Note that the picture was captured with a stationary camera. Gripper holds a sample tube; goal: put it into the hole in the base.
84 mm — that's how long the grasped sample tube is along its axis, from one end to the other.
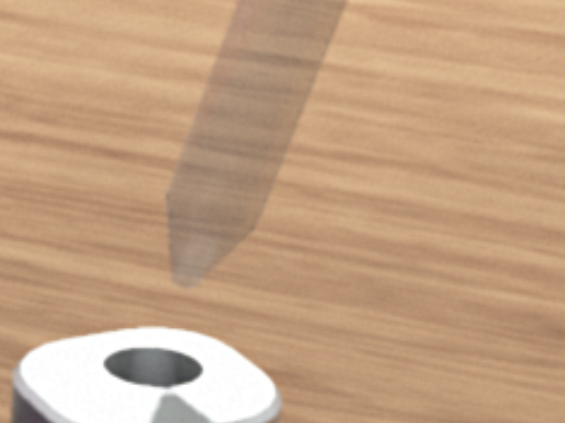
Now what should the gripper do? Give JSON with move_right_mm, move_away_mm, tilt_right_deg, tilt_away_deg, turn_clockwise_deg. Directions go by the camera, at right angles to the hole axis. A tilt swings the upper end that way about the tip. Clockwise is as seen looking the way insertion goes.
{"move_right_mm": -3.0, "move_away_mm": -4.1, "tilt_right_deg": -15, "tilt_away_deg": 1, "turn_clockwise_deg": 0}
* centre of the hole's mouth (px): (153, 366)
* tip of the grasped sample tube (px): (182, 282)
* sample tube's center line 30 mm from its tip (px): (260, 81)
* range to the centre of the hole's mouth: 33.2 cm
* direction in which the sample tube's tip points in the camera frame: [-0.28, 0.83, 0.49]
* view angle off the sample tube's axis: 67°
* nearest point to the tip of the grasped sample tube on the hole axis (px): (159, 293)
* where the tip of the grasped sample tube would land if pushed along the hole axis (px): (176, 355)
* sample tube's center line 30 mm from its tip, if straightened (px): (200, 68)
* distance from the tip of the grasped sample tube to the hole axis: 0.0051 m
